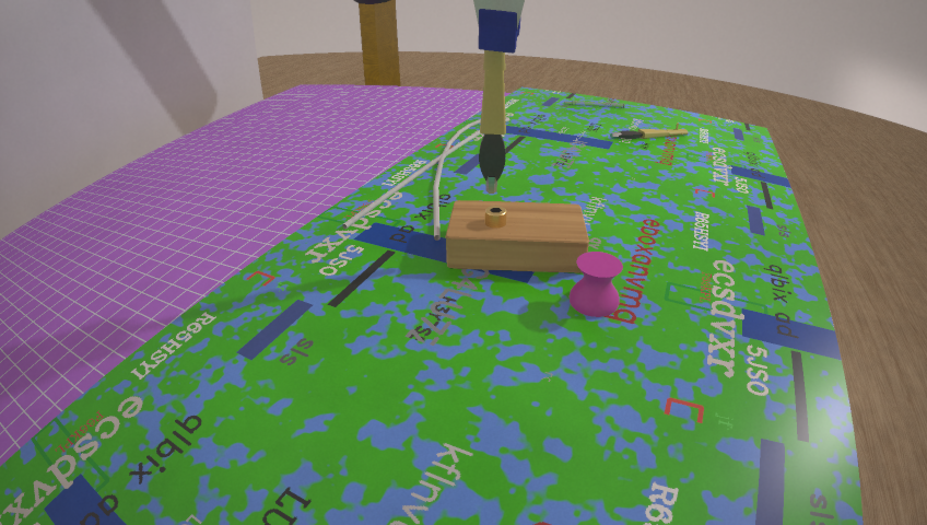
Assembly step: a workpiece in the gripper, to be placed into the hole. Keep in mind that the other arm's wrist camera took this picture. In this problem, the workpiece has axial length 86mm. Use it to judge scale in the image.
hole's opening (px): [495, 210]
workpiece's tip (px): [491, 191]
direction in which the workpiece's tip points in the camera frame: [0.01, 0.77, 0.64]
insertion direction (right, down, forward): [0.03, 0.84, 0.54]
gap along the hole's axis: 10 mm
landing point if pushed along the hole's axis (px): [491, 209]
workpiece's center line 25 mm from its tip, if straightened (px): [491, 143]
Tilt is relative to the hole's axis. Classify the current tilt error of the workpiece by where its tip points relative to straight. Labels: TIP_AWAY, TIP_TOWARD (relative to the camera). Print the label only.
TIP_AWAY
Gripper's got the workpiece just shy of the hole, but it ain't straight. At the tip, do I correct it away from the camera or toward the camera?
Toward
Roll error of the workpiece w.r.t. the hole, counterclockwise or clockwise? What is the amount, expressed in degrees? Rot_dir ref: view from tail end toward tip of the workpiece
Unclear from this view: somewhere between 38° clockwise and 7° counterclockwise. A closer look or another angle would help.
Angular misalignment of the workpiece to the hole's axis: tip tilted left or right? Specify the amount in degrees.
1° left
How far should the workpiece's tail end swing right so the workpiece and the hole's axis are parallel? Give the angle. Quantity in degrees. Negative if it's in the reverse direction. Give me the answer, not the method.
-1
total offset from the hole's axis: 2 mm
